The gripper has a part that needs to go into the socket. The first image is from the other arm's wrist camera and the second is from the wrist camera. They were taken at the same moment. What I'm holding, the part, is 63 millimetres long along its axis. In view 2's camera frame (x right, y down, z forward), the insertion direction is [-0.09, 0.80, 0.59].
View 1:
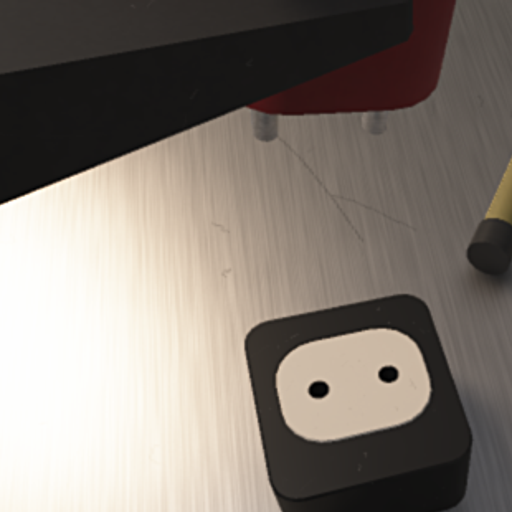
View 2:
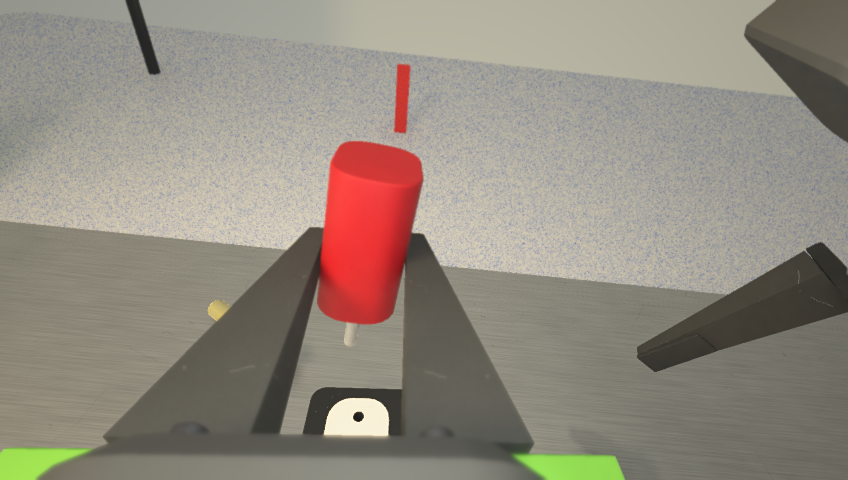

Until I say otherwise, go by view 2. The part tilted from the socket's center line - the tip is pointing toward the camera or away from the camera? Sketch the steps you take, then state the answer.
If it were straight, the part would be seen about 41° from end-on
It's seen about 48° from end-on
Its tail end leans 48 - 41 = 7° away from the camera, so its tip points toward the camera
Answer: Toward
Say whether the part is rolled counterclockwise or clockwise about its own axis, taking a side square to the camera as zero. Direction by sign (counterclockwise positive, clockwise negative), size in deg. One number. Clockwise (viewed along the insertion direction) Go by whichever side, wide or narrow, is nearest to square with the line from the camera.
0
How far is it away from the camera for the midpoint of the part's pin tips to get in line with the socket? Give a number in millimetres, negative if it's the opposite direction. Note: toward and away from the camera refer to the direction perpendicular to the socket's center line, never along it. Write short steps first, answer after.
View 2: tip at (353, 324), socket at (356, 435)
View 1: tip at (321, 130), socket at (354, 381)
Let g be the gap along the axis, d the offset away from view 2's camera, and s the offset to the right in view 2
s ≈ 0.1 mm
In view 2 it looks 36.7 mm out along the axis: 0.44 g + 0.9 d = 36.7
In view 1 it looks 0.6 mm across the axis (right is positive): 0.97 d + 0.24 s = 0.6
Solving: g = 82.2 mm, d = 0.6 mm
Answer: -0.6
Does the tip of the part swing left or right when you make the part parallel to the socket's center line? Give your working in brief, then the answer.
Tip at (353, 324)
50 mm back along its center line: (372, 201)
If it were straight, that would be at (349, 209)
The difference has a component of 23.8 px right
At about 3.39 px/mm, that's 23.8 / 3.39 = 7.0 mm
Its tail end leans asin(7.0 / 50) = 8° that way, so its tip points left
Answer: Right
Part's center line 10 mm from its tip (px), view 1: (323, 84)
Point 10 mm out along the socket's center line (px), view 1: (351, 361)
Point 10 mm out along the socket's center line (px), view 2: (356, 424)
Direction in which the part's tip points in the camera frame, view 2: [-0.21, 0.86, 0.47]
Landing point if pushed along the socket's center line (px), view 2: (356, 433)
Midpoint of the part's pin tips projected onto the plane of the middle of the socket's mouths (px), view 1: (356, 381)
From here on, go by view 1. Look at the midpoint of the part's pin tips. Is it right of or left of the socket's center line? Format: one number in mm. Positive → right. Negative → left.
0.6
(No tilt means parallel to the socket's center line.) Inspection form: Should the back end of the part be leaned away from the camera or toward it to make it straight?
The back end should be leaned 6° away from the camera.
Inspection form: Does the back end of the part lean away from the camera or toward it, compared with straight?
The back end leans 6° toward the camera.
